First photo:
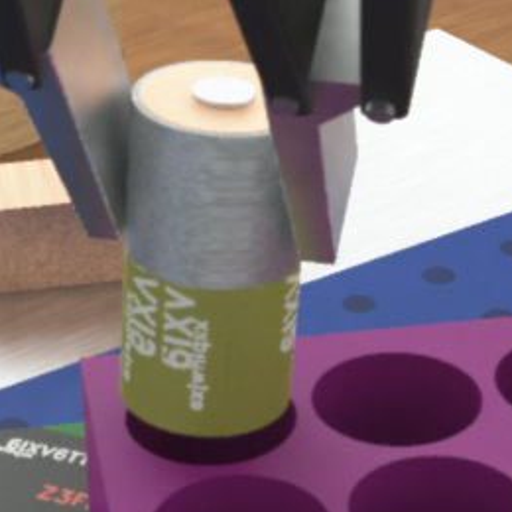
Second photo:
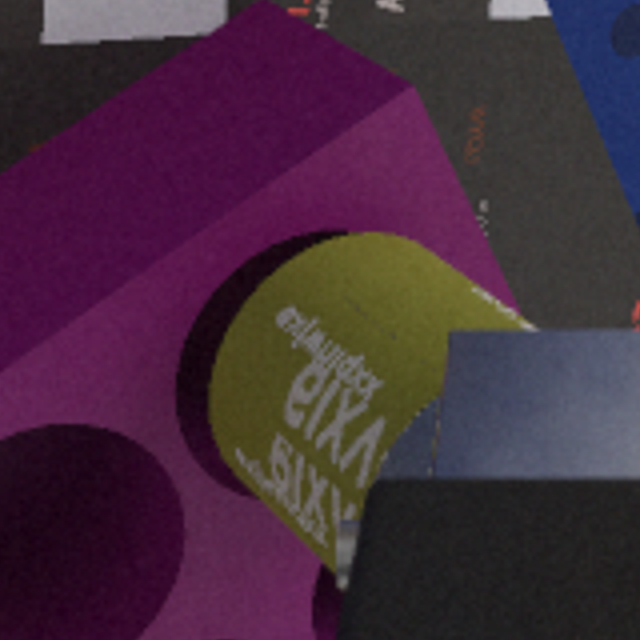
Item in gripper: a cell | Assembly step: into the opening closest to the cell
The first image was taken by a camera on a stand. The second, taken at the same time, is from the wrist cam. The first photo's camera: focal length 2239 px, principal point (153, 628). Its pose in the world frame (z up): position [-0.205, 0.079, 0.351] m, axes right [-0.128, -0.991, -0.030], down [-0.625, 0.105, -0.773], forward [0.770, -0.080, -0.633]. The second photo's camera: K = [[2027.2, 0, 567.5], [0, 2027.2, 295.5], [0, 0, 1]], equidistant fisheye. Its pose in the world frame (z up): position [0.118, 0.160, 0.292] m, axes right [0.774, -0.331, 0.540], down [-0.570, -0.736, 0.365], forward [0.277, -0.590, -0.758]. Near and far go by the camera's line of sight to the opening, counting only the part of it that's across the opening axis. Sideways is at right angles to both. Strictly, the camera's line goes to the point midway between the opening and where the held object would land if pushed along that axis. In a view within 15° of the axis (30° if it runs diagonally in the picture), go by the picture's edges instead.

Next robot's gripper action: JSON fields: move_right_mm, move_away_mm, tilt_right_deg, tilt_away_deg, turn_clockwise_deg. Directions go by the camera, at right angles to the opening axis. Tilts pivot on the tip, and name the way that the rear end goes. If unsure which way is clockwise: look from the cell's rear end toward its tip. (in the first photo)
{"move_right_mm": 1.2, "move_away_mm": -1.9, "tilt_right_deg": -4, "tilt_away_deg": -2, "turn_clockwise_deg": 0}
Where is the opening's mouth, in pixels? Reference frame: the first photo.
(210, 416)
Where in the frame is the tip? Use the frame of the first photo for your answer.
(204, 392)
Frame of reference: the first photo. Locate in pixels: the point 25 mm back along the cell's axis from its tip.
(211, 277)
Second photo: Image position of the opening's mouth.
(311, 369)
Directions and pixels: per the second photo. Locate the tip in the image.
(339, 368)
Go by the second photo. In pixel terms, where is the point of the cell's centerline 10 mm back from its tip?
(385, 407)
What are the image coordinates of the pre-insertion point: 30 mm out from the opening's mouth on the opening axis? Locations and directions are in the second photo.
(441, 485)
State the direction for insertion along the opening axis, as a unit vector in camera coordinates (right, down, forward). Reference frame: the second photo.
[-0.54, -0.37, 0.76]
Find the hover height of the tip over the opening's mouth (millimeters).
4
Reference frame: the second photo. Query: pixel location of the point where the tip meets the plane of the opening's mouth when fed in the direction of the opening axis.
(321, 353)
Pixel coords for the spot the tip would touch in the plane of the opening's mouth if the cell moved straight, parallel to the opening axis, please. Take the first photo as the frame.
(204, 411)
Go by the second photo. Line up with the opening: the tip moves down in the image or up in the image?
down
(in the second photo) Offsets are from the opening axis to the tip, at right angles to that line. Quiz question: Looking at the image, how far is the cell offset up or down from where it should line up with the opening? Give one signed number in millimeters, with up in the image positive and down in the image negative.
+2 mm
